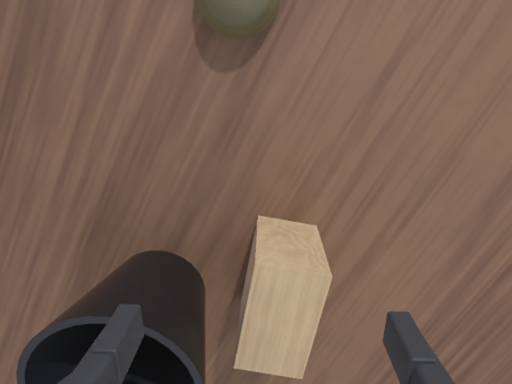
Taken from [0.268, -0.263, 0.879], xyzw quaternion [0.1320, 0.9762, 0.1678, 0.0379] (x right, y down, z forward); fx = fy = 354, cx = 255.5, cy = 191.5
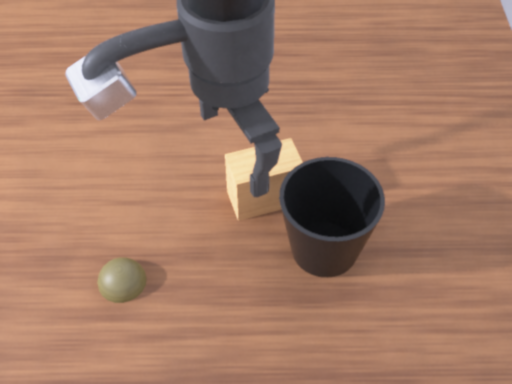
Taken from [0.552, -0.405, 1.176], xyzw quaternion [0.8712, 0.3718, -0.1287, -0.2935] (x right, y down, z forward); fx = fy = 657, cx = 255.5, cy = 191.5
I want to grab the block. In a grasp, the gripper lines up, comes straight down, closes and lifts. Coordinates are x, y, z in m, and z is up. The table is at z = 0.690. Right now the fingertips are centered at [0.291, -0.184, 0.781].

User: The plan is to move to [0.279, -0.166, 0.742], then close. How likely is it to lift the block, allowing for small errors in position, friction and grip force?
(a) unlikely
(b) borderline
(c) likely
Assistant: b

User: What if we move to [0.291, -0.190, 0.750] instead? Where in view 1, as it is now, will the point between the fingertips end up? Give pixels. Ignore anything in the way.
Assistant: [259, 262]

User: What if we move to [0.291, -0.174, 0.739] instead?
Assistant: [269, 277]
